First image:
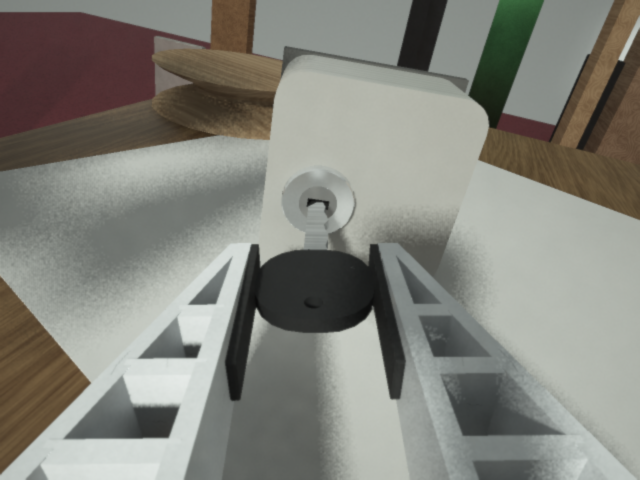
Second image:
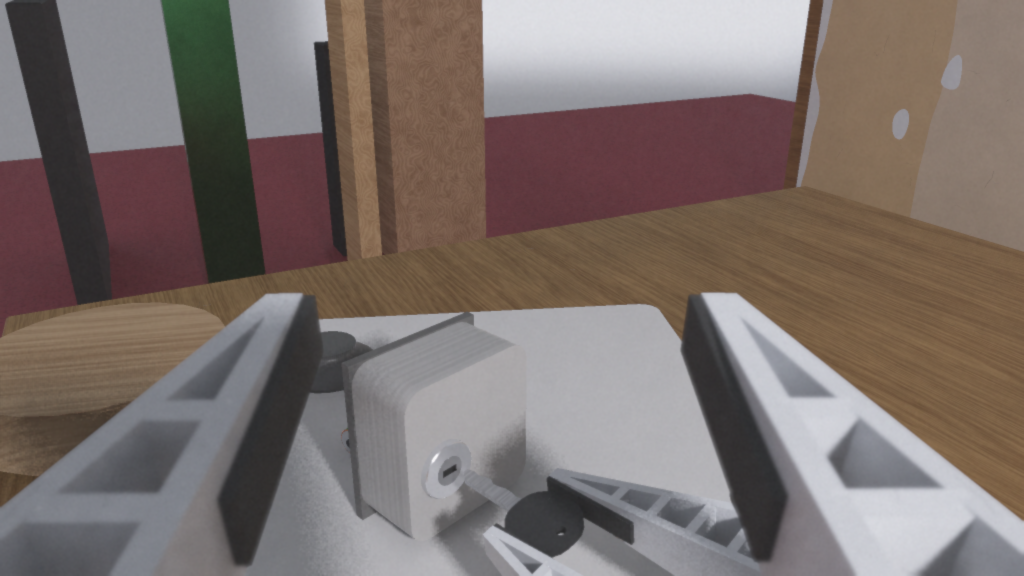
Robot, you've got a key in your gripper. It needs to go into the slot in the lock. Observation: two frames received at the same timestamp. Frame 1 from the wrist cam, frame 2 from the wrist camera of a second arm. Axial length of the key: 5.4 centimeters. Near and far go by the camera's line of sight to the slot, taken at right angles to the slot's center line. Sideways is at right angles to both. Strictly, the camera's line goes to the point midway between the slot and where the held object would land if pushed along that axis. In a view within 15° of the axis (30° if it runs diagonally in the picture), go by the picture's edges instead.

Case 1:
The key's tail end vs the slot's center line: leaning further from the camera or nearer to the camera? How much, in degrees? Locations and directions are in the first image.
0 deg
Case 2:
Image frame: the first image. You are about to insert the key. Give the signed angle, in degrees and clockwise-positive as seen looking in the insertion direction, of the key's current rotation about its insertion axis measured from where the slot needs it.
-9°
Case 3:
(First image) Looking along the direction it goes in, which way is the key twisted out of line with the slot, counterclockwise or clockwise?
It's twisted 9° counterclockwise out of line.
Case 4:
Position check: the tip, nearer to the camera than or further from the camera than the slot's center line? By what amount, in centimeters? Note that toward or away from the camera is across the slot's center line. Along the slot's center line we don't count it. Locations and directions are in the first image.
0.4 cm nearer
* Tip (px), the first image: (319, 206)
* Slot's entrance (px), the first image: (317, 204)
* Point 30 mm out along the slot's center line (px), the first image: (317, 252)
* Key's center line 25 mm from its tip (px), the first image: (317, 249)
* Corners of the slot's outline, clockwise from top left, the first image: (307, 198), (329, 201), (327, 209), (306, 206)
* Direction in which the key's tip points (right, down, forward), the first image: [0.03, -0.50, 0.86]
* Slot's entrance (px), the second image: (449, 470)
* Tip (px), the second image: (466, 472)
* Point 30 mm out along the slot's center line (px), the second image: (504, 504)
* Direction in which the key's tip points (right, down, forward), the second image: [-0.70, -0.27, 0.66]
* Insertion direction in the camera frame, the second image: [-0.72, -0.27, 0.64]
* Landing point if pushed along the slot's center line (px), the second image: (449, 462)
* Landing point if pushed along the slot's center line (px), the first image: (319, 193)
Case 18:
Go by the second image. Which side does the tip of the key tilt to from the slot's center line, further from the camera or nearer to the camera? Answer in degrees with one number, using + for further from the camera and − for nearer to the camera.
1
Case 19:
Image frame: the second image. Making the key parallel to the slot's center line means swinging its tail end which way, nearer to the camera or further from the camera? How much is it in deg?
1 deg further
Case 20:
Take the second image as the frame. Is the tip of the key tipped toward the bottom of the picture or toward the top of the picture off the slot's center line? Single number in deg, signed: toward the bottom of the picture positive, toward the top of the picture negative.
-1
